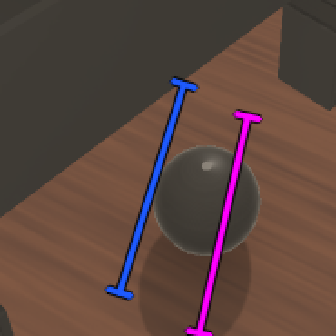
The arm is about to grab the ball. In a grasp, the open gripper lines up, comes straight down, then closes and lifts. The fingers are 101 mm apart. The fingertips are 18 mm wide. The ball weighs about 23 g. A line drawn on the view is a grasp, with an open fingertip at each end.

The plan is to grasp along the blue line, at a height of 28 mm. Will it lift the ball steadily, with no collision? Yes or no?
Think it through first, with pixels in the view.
Open fingertips: (119, 292) and (184, 84)
Way in: clear.
The fingers overlap it by 10 mm from their tips.
They meet a corner or a slope.
That's too steep for friction to hold.
Answer: No
